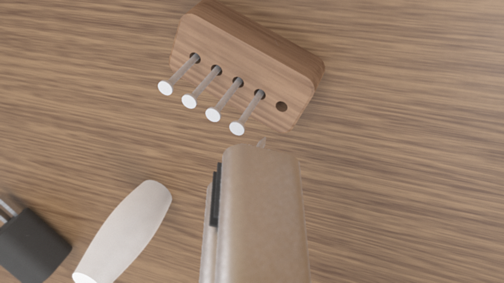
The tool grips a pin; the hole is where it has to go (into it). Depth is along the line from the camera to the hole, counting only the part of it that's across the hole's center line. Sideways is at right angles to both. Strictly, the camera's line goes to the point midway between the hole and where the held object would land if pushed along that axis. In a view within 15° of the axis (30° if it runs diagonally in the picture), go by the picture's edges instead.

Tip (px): (265, 137)
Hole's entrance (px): (281, 106)
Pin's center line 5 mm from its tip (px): (260, 145)

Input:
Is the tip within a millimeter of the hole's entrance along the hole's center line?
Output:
No
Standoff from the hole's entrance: 18.8 mm
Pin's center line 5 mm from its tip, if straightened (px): (260, 145)
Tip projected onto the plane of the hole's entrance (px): (282, 107)

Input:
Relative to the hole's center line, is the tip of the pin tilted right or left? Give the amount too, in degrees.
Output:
0°
